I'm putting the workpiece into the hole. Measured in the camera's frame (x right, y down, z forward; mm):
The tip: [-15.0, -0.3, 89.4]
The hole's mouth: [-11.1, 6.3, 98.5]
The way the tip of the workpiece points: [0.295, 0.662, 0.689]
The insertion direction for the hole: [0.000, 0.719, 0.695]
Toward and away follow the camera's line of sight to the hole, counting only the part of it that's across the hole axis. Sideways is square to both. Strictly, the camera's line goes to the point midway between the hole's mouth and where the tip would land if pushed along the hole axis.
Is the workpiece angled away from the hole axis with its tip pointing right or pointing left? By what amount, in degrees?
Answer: Right, 17°
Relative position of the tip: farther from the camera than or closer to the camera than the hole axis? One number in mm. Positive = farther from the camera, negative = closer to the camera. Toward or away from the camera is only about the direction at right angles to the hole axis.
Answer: -1.1
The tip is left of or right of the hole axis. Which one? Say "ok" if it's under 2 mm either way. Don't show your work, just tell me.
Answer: Left
